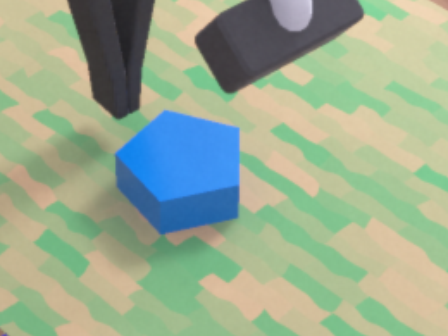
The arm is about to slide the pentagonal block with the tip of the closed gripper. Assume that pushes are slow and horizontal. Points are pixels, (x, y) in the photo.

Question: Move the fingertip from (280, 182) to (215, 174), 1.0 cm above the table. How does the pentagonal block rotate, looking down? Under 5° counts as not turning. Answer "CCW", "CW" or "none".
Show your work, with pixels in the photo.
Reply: In the photo, it goes mostly left.
The center of mass is at (183, 171).
The push's line passes through the center of mass.
Pushing left, through the center of mass, slides it with almost no turn.
Answer: none
